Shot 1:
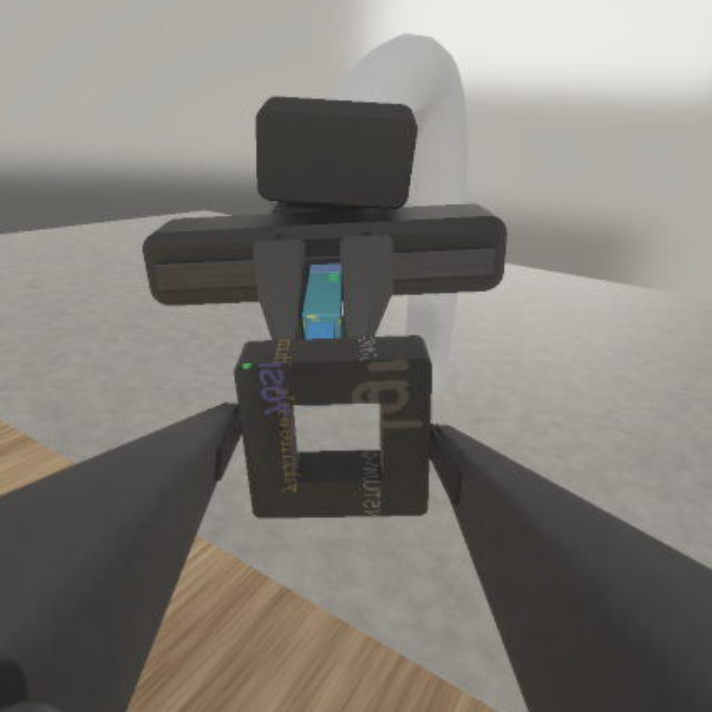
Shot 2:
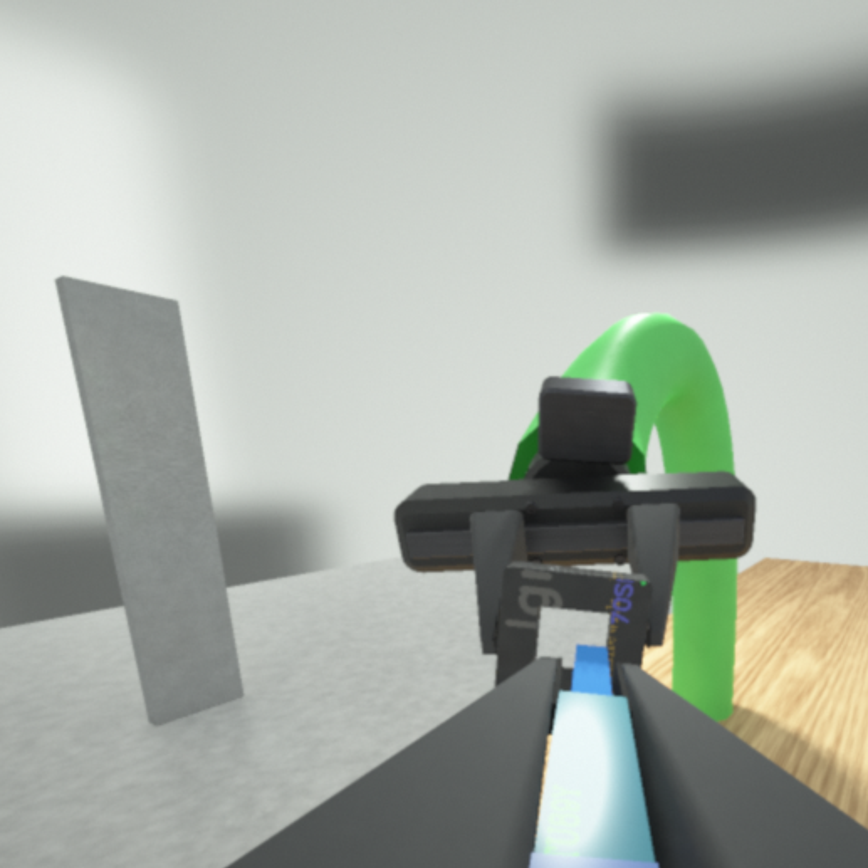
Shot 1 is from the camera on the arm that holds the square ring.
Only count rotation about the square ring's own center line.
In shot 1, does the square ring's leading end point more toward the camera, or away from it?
away
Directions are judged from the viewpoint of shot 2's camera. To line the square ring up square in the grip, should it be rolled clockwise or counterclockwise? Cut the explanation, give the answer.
counterclockwise
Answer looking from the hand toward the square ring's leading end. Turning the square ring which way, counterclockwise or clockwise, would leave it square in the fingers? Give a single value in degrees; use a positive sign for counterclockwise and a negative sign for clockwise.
-9
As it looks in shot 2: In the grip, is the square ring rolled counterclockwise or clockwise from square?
clockwise
